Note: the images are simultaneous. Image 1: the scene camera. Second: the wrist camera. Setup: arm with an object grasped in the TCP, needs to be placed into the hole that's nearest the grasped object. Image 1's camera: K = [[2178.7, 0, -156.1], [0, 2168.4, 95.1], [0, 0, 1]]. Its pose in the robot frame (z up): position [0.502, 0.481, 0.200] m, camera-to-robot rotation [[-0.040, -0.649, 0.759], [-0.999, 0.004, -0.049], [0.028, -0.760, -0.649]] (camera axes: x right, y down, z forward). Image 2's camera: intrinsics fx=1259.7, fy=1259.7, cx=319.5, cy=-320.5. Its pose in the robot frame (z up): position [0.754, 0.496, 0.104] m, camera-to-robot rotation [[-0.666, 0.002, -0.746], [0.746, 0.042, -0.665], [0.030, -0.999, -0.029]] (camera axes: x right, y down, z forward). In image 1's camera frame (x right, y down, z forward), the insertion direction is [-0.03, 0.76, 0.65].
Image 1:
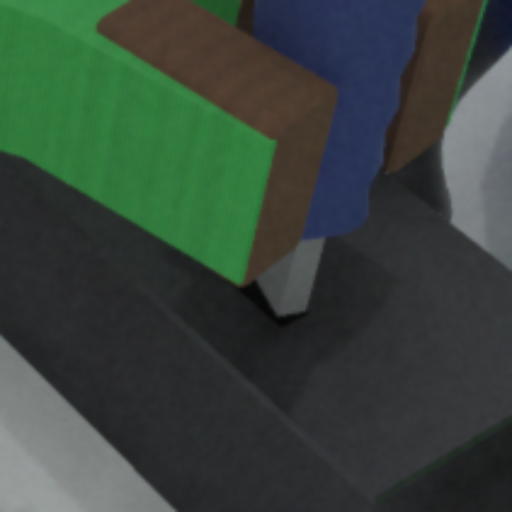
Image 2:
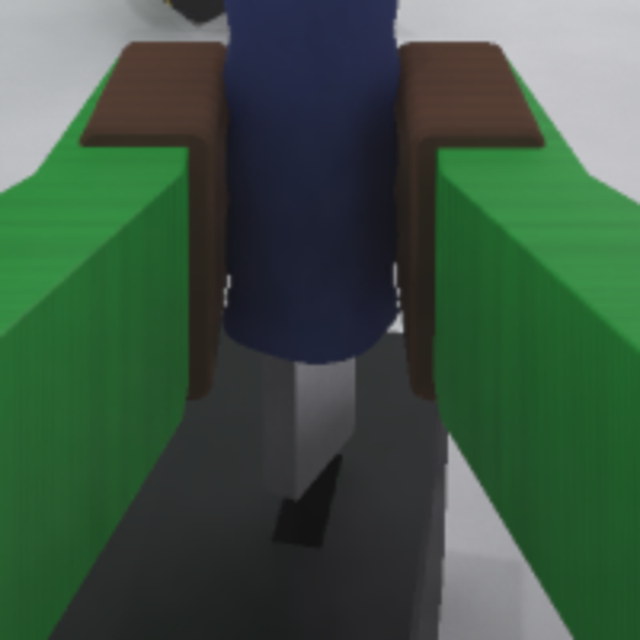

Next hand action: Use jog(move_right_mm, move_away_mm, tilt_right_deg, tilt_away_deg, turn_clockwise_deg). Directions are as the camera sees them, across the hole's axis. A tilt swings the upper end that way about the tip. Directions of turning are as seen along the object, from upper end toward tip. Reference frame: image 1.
jog(-1.2, 0.9, -1, -1, -19)
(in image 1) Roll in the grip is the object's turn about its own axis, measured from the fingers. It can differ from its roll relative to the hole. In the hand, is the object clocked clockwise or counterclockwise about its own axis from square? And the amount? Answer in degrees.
29° clockwise
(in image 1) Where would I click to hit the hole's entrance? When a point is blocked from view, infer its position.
[257, 286]
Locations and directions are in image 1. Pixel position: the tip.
[270, 279]
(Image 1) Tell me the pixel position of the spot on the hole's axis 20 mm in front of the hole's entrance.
[286, 153]
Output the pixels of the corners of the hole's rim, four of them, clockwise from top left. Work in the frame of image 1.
[206, 260], [234, 246], [309, 311], [281, 327]
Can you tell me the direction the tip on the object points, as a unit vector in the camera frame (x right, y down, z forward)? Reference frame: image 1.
[-0.05, 0.77, 0.64]
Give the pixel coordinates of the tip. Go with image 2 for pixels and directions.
[311, 461]
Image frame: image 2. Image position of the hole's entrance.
[308, 495]
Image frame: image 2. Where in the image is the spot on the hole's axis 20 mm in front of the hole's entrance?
[314, 276]
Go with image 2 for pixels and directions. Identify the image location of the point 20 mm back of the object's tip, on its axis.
[311, 243]
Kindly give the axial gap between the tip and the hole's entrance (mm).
2.2
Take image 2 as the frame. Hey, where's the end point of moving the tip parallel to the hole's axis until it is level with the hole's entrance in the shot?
[310, 484]
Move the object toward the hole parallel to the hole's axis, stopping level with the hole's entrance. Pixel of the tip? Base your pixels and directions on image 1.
[267, 293]
